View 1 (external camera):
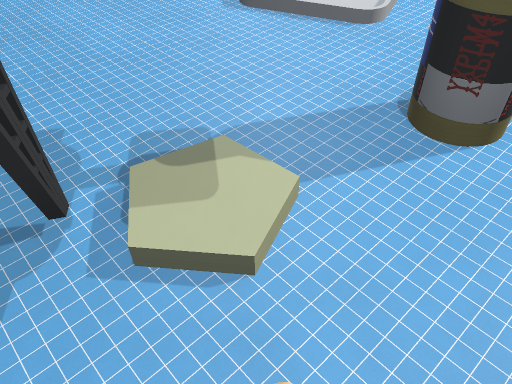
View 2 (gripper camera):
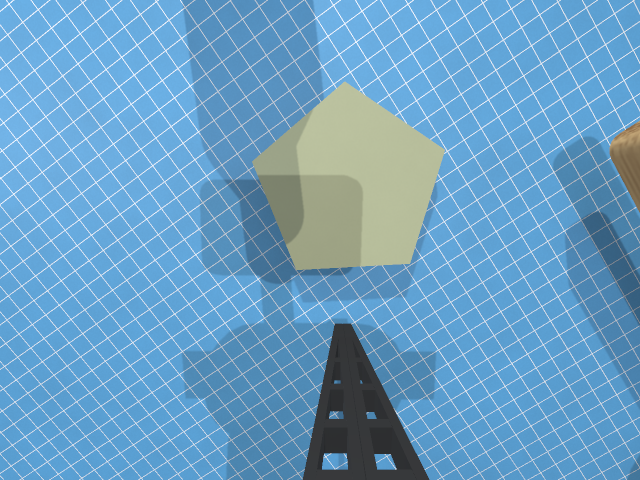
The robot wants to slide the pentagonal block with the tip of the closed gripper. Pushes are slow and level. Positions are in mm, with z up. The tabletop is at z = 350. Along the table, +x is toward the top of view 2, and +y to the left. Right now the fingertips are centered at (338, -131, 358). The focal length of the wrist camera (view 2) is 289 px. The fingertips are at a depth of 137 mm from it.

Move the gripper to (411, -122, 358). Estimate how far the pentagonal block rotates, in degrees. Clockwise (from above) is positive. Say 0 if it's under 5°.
21
